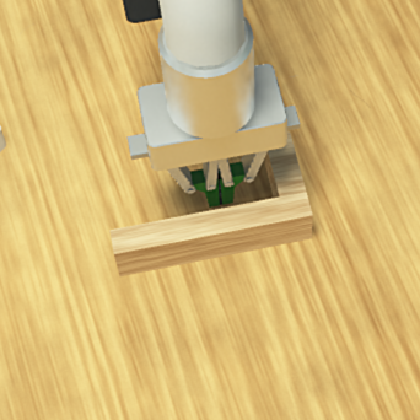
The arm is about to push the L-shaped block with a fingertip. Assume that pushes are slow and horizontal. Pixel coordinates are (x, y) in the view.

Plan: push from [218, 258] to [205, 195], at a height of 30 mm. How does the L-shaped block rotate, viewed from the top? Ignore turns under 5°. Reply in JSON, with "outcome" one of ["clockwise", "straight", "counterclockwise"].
{"outcome": "clockwise"}
